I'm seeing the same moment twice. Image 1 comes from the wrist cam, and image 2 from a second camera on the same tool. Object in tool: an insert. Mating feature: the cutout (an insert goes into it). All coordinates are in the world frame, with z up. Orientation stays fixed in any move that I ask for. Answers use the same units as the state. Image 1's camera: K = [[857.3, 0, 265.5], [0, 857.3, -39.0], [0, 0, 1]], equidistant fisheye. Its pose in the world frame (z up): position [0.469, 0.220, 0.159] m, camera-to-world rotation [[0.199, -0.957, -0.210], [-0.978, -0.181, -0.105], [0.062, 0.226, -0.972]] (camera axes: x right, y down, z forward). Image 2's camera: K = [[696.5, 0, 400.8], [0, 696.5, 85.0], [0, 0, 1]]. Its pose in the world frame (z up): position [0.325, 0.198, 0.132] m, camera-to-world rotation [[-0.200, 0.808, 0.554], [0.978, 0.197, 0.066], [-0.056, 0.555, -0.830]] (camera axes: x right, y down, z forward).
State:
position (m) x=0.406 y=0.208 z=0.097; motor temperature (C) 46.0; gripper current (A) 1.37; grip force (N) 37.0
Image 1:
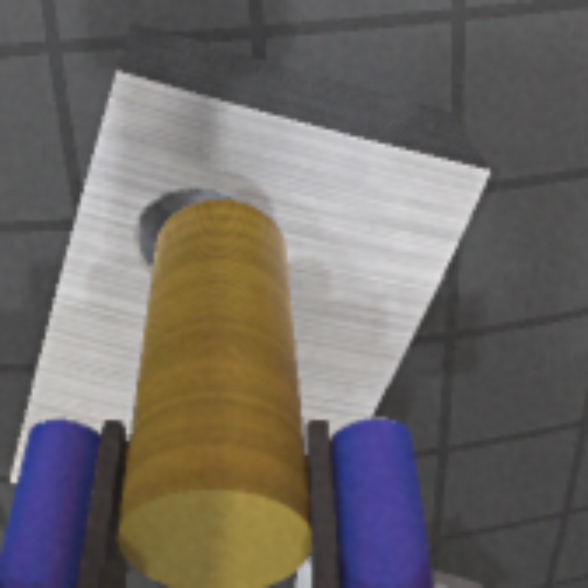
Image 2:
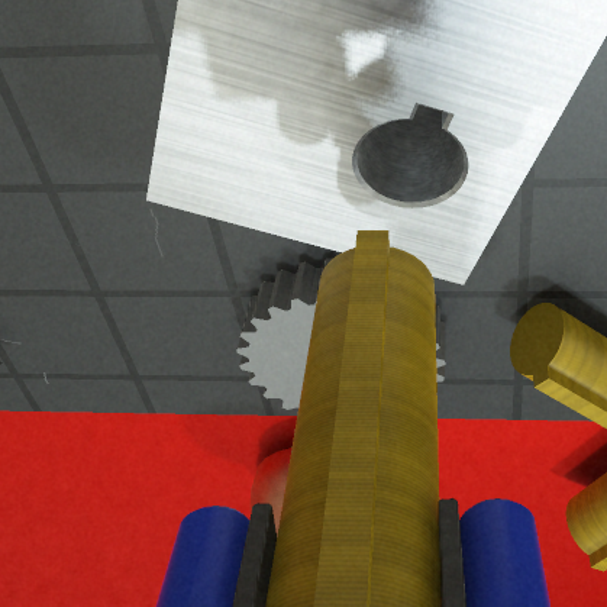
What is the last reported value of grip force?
37.0 N

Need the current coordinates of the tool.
x=0.406 y=0.208 z=0.097
